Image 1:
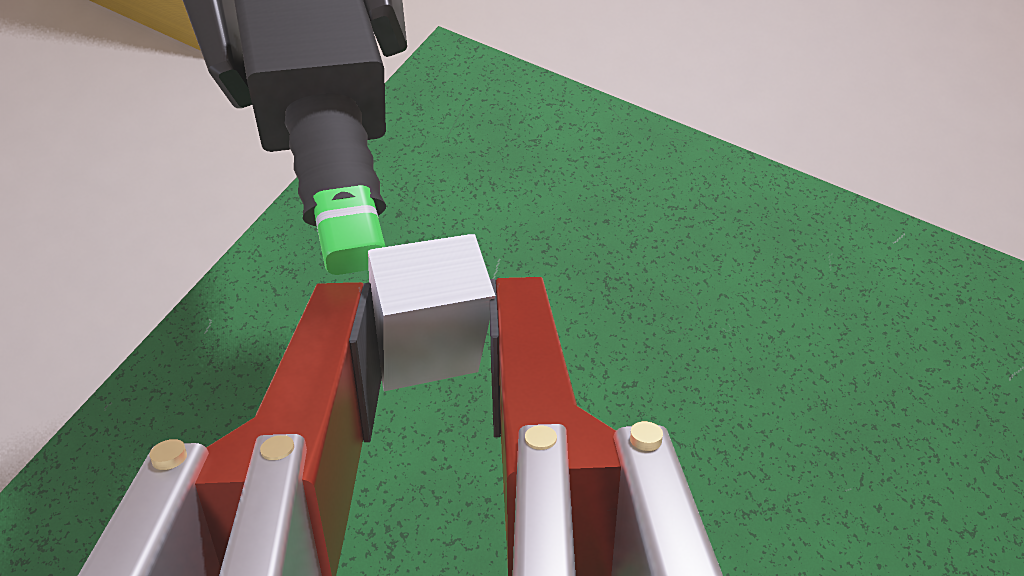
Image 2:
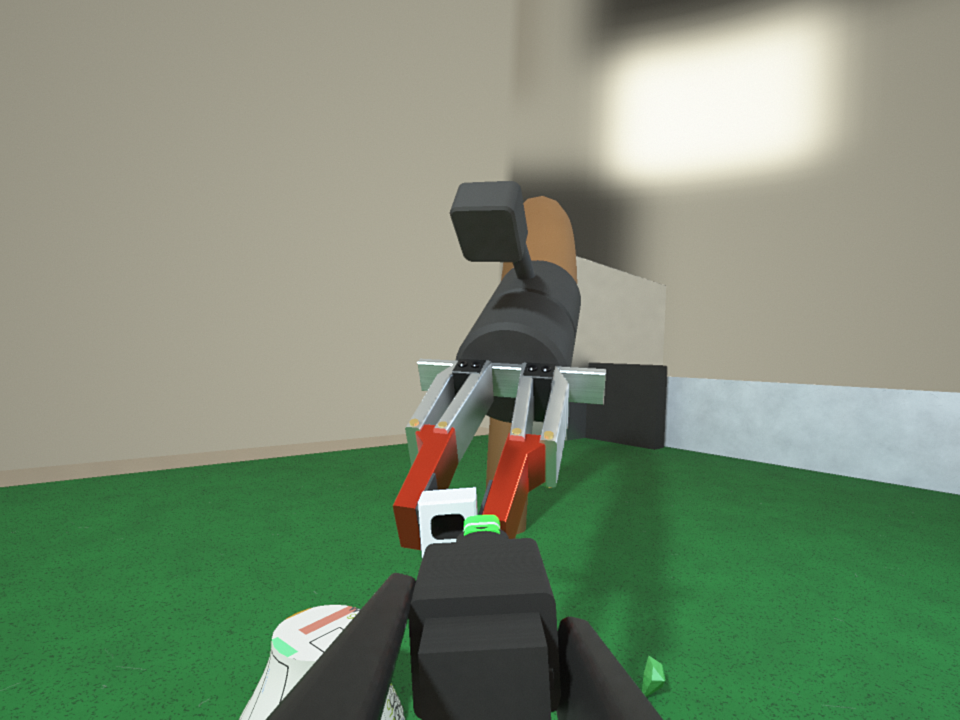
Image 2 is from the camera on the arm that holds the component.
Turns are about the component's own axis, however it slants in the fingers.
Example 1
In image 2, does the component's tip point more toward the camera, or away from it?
Away

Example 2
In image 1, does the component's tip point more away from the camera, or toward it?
Toward

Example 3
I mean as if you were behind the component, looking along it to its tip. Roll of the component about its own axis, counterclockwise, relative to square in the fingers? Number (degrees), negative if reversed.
17.3
